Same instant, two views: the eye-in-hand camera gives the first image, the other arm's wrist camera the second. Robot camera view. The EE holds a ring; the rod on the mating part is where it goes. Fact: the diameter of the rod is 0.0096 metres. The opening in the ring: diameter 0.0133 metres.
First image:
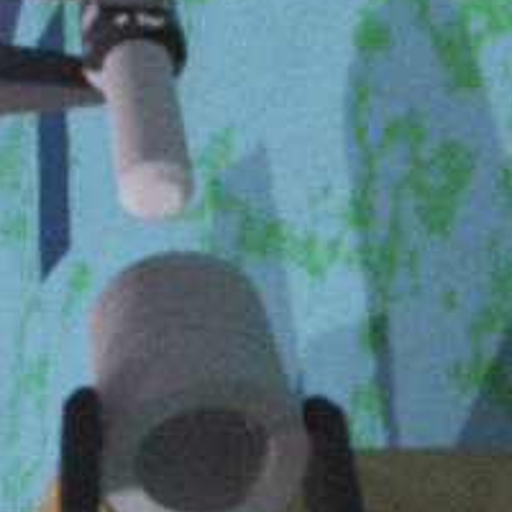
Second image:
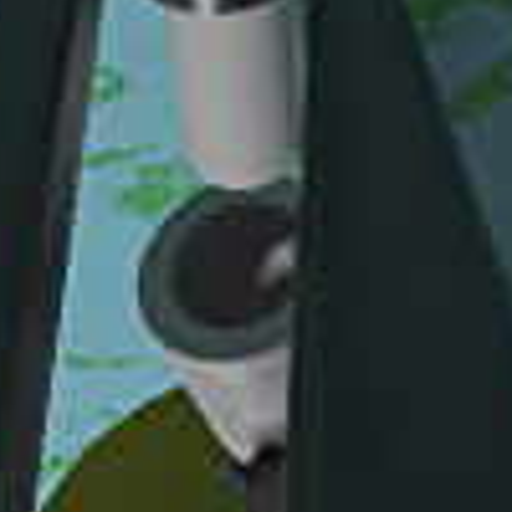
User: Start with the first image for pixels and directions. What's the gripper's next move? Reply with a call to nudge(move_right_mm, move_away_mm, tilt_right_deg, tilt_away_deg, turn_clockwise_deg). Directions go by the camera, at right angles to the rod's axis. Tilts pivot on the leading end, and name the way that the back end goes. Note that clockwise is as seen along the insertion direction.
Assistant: nudge(0.4, -1.5, -2, 14, 0)
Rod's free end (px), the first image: [158, 200]
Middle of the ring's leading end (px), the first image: [175, 324]
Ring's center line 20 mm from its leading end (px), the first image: [202, 452]
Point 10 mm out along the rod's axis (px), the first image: [168, 261]
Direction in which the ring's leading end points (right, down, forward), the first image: [-0.07, -0.44, 0.90]
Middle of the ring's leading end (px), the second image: [239, 263]
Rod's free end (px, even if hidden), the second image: [244, 152]
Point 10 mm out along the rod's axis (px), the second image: [251, 216]
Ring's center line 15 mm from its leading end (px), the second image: [287, 347]
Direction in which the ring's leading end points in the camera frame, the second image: [-0.24, -0.67, -0.71]
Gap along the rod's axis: 18.0 mm
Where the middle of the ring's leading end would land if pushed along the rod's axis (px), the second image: [225, 152]
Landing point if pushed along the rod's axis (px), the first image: [157, 209]
